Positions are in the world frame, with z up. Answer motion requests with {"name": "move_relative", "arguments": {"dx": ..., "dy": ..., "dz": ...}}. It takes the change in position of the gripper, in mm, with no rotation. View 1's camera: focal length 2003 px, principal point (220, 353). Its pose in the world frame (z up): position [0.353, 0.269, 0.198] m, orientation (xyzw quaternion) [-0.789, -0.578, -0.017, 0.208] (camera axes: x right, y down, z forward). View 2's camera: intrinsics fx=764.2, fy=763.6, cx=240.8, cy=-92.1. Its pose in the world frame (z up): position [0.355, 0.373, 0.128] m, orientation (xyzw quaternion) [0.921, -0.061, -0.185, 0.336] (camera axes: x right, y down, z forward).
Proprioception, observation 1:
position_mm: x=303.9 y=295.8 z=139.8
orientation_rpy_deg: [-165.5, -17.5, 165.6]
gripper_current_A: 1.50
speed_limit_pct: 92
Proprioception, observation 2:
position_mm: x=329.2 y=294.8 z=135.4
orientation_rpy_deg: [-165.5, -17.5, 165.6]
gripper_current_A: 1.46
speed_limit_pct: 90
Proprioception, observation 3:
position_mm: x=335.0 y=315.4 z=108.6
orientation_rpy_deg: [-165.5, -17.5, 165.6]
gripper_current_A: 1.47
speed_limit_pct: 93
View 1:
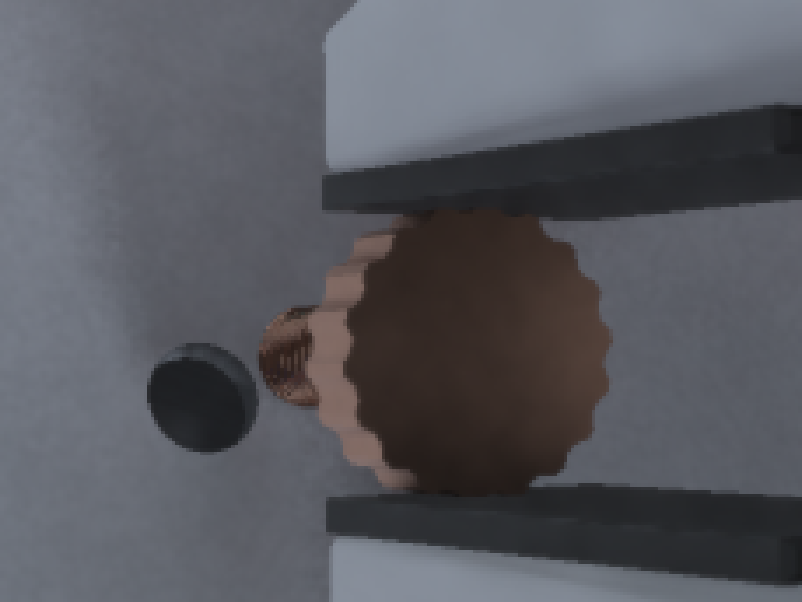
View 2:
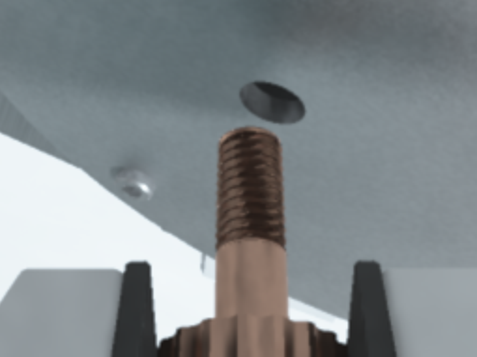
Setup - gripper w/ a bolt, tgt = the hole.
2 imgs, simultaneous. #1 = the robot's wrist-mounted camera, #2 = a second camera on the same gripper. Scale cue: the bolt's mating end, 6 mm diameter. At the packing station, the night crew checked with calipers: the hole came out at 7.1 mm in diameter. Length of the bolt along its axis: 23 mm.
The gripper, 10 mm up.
{"name": "move_relative", "arguments": {"dx": 0.0, "dy": 0.0, "dz": 10.0}}
